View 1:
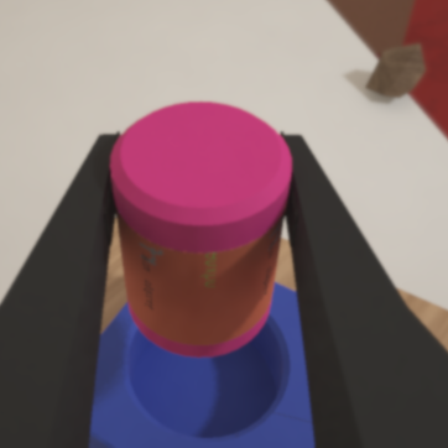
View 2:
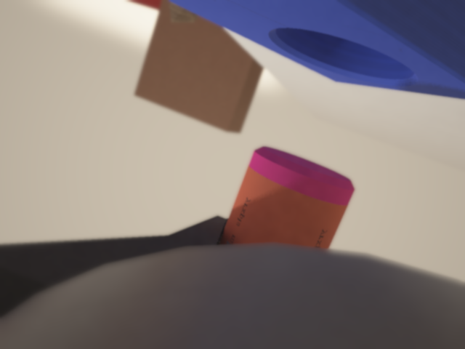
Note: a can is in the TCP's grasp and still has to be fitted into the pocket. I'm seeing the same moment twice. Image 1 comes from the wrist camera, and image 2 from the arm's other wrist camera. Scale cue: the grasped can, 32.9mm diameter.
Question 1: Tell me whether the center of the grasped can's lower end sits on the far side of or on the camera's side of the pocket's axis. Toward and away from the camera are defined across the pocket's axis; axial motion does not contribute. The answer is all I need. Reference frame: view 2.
camera's side

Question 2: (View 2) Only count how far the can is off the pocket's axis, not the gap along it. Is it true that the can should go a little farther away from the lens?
Yes

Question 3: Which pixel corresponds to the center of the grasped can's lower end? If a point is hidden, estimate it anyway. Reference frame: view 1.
(198,295)

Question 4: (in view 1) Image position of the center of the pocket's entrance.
(205,355)

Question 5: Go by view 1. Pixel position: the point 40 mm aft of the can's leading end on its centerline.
(200,170)

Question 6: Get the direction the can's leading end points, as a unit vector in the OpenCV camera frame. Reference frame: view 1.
[0.02, 0.75, 0.66]

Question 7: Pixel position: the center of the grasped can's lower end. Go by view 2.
(305,162)

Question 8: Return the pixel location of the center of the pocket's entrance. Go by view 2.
(339,59)

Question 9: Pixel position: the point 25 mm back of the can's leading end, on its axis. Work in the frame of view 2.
(276,234)

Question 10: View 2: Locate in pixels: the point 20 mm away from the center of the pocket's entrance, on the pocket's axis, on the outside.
(313,122)

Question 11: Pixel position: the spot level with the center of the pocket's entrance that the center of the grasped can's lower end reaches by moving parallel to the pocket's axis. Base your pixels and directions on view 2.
(347,60)

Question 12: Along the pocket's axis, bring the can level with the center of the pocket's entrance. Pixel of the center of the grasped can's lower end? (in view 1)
(197,366)
